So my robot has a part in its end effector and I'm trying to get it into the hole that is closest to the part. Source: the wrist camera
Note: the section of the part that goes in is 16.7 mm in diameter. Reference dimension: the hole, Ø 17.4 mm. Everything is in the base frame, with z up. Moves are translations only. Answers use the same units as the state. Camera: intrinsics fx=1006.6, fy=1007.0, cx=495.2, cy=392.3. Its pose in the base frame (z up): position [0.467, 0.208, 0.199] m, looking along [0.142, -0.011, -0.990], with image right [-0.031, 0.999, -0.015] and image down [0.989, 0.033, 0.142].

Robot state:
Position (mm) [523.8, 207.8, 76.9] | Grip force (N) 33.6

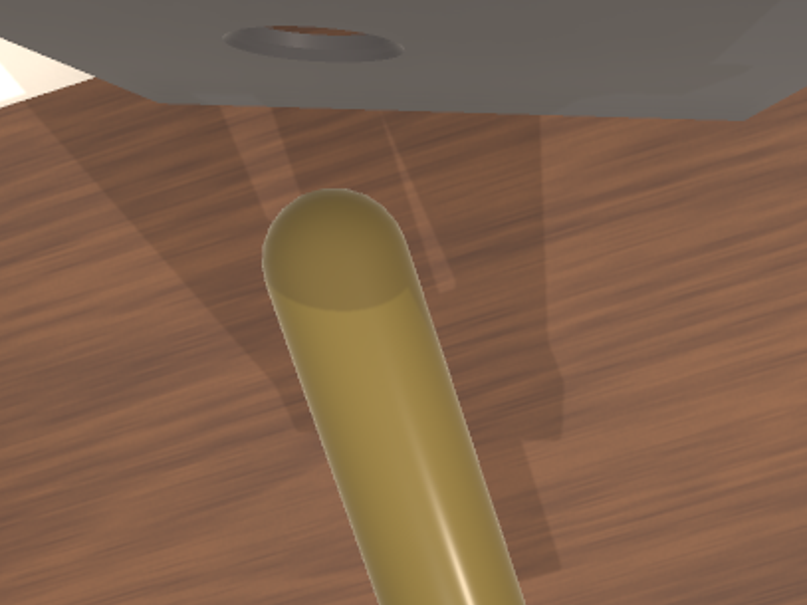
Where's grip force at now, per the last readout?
33.6 N
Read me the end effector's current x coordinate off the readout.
523.8 mm
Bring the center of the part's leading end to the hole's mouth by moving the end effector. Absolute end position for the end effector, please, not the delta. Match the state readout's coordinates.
[507.8, 208.0, 77.0]
